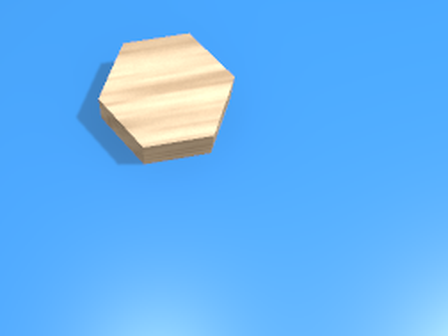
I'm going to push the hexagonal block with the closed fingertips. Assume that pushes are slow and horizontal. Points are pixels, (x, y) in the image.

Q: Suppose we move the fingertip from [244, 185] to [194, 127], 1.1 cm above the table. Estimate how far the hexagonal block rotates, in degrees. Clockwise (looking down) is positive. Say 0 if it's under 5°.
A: 0
